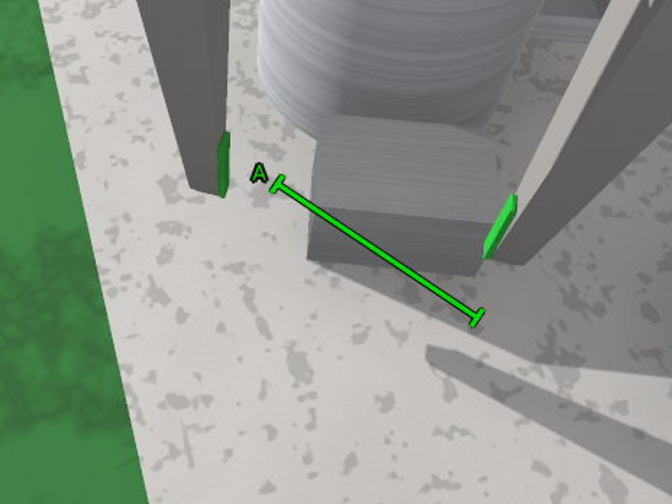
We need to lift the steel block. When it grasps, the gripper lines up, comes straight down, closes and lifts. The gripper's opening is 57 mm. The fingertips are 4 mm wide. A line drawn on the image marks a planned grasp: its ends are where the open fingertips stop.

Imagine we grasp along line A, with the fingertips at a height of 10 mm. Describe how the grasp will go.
It slips out as the fingers close.
